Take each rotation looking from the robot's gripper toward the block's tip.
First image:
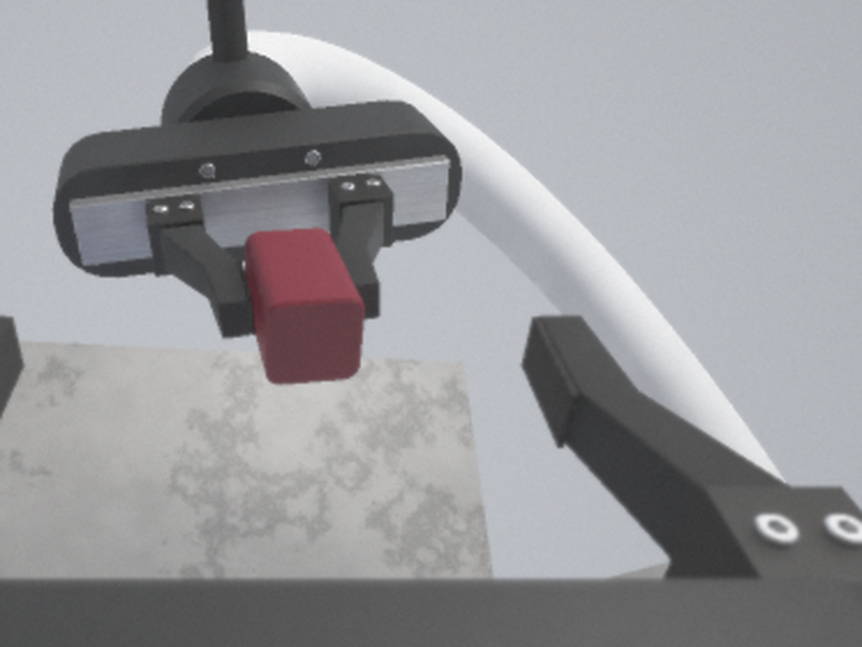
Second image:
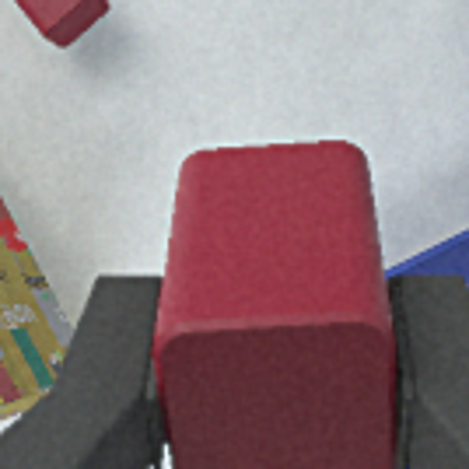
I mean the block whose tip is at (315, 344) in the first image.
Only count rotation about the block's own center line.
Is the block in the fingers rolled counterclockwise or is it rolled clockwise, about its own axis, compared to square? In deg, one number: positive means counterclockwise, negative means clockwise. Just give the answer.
4.2
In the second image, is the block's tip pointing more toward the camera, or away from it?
away
